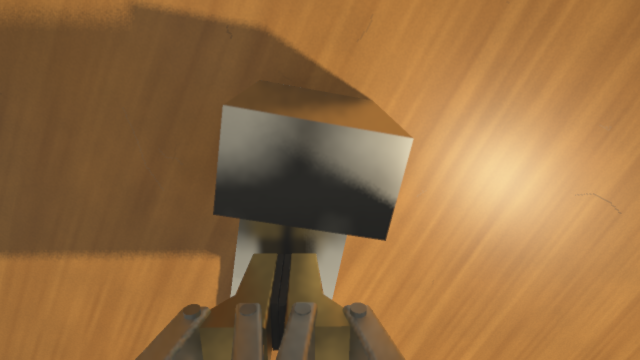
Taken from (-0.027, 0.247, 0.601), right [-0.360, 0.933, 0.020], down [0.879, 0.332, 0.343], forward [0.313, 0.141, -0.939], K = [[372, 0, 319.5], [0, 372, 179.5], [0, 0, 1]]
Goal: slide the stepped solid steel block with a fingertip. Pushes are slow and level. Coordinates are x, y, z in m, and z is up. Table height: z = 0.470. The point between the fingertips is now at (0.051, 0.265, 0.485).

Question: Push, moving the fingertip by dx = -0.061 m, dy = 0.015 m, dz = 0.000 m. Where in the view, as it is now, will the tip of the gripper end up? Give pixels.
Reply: (393, 135)

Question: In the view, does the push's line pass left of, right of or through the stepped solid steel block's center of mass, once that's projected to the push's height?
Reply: Right of it

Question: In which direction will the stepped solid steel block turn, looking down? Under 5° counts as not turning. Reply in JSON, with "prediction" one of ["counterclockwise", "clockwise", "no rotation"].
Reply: {"prediction": "counterclockwise"}
